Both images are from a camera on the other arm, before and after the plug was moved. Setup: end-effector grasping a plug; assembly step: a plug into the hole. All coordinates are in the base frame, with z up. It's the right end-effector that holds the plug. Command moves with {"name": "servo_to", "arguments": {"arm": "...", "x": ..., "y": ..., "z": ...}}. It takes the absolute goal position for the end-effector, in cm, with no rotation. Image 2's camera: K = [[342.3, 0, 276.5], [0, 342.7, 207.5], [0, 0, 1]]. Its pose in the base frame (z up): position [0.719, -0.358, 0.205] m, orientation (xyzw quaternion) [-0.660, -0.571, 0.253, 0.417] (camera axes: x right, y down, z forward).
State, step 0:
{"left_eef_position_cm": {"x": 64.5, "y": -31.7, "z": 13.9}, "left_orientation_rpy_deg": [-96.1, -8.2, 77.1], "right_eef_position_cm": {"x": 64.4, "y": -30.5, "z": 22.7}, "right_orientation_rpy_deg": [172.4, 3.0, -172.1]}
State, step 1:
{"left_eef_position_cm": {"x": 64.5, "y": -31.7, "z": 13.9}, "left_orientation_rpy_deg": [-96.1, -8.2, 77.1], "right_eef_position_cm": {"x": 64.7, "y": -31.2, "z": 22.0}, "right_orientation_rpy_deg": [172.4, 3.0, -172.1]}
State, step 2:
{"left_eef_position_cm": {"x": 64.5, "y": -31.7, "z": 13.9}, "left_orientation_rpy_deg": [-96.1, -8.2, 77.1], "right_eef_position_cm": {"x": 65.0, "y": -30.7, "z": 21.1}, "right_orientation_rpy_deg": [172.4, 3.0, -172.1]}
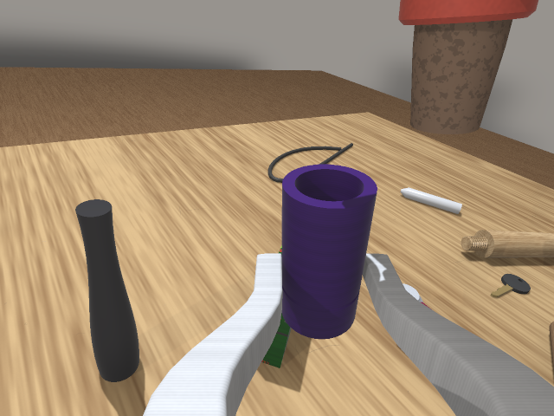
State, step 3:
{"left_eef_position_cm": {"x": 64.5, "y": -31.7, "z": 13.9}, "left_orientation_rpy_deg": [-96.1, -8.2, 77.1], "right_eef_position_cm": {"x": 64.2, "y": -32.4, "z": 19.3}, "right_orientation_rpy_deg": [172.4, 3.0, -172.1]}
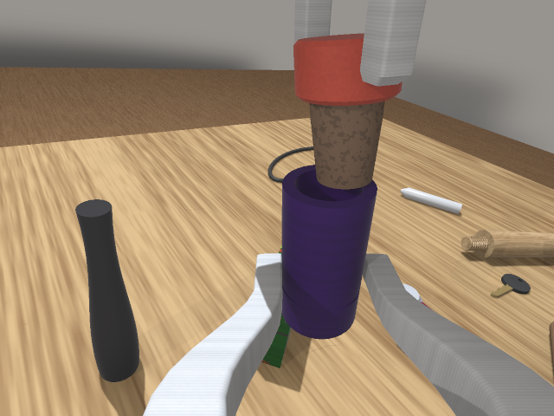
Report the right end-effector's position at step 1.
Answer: {"x": 64.7, "y": -31.2, "z": 22.0}
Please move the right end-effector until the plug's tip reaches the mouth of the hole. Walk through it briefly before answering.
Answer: Now at {"x": 64.2, "y": -32.4, "z": 19.3}
Move by {"x": 0.1, "y": -0.4, "z": -0.1}
x: 64.2 + 0.1 = 64.3
y: -32.4 - 0.4 = -32.8
z: 19.3 - 0.1 = 19.2
Answer: {"name": "servo_to", "arguments": {"arm": "right", "x": 64.3, "y": -32.8, "z": 19.2}}
